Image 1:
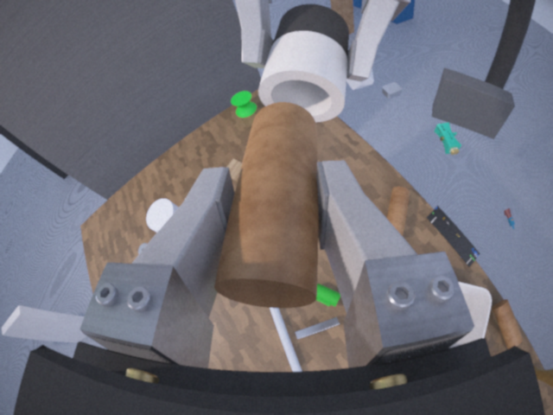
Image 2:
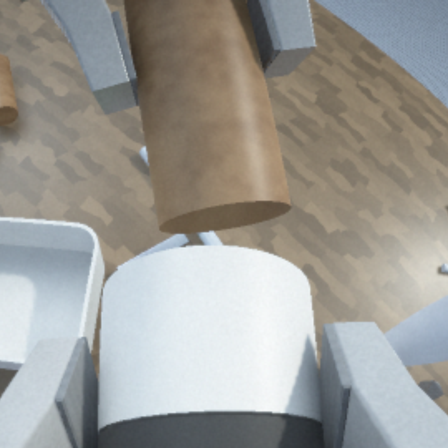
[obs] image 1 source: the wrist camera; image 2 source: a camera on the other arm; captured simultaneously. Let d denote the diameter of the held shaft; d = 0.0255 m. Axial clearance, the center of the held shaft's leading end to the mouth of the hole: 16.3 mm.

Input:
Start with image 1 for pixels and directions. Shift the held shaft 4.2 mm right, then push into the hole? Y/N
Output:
No. Tilt the held shaft's back end 4° left and 24° away from the camera, pivoting on its tip. Then make that move, and push it straight in.
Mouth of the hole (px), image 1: [300, 99]
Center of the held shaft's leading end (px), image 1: [284, 129]
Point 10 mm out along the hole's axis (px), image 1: [297, 118]
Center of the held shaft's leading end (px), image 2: [225, 218]
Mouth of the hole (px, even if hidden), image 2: [206, 298]
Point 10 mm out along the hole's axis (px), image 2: [205, 250]
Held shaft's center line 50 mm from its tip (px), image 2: [185, 6]
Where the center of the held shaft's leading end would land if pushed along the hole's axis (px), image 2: [228, 294]
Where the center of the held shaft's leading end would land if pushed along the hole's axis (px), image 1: [291, 96]
